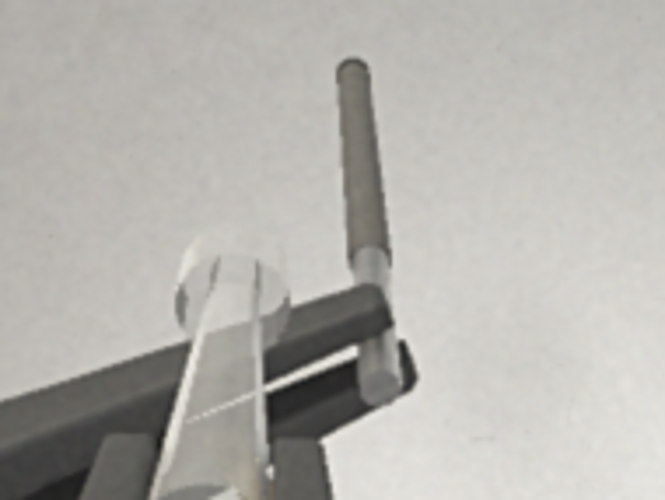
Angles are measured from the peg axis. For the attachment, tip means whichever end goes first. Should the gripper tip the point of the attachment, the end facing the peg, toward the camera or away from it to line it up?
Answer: Toward the camera
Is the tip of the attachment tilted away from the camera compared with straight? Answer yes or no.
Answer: yes
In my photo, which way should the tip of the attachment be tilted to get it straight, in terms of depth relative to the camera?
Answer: Toward the camera
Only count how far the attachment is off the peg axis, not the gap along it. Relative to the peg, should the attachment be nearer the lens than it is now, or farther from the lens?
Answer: Farther
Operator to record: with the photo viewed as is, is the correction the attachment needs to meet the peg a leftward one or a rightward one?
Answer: Rightward
